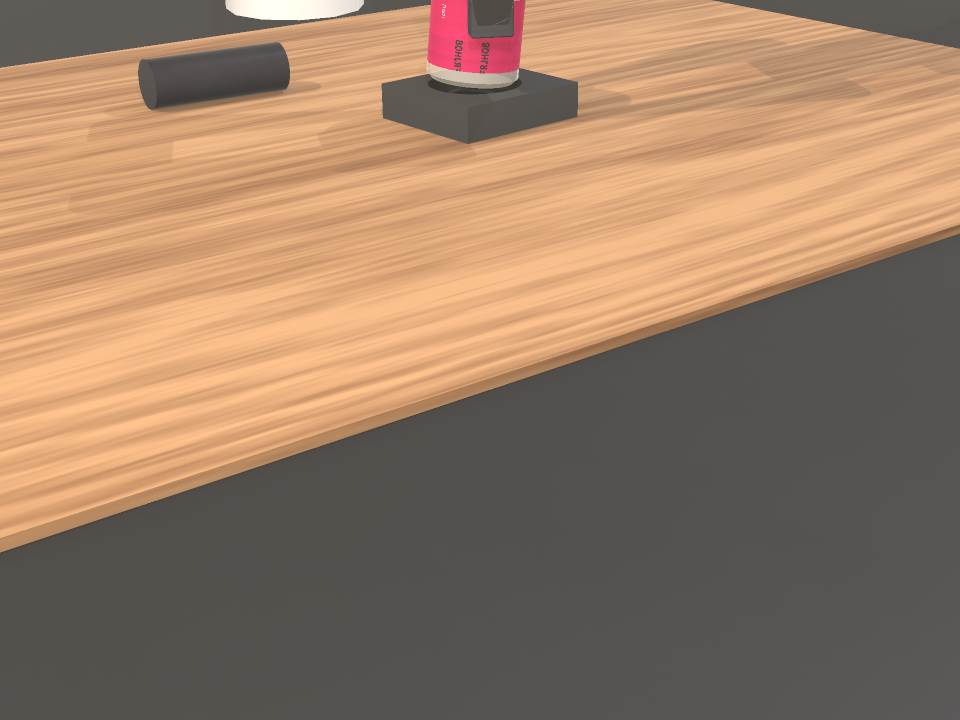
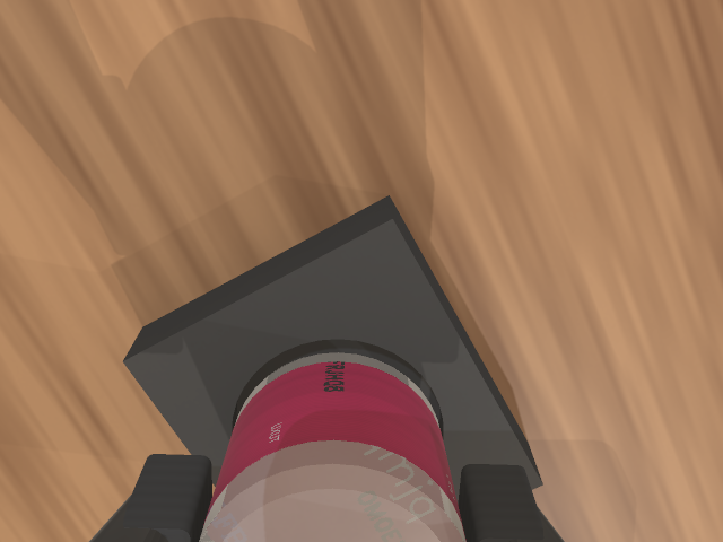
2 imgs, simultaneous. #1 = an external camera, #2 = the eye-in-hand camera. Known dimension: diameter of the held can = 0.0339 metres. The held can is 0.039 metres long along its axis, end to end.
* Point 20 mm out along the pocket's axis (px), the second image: (335, 511)
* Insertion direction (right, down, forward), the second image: [-0.01, -0.36, 0.93]
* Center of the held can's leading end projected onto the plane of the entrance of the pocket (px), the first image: (472, 83)

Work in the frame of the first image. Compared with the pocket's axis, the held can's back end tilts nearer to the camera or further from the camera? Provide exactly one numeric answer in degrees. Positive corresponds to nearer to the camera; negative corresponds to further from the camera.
-1

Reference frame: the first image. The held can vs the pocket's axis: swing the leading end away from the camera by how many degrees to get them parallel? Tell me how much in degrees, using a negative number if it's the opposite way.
1
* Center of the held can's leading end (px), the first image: (472, 78)
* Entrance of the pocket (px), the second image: (337, 434)
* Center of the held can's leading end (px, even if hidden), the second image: (337, 445)
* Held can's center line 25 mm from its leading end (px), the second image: (334, 533)
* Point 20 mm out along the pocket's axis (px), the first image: (474, 28)
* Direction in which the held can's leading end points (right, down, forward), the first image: [-0.08, 0.92, 0.39]
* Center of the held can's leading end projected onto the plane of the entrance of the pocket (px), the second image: (337, 440)
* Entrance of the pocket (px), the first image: (474, 82)
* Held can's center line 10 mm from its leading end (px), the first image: (474, 51)
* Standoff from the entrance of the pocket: 1.6 mm

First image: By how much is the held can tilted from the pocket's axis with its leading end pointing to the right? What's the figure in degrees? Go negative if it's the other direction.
-5
